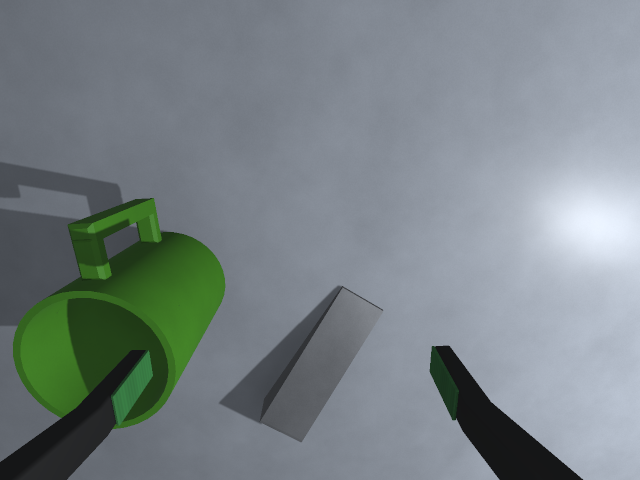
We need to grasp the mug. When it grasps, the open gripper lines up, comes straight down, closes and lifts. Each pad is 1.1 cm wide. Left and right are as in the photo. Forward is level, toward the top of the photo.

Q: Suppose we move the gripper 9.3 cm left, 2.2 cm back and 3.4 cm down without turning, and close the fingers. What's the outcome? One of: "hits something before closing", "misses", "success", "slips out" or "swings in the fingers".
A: misses

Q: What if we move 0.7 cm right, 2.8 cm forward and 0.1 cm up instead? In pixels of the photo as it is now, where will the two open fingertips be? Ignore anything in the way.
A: (159, 291) and (457, 287)

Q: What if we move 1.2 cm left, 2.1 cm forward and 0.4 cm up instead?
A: (101, 315) and (401, 311)
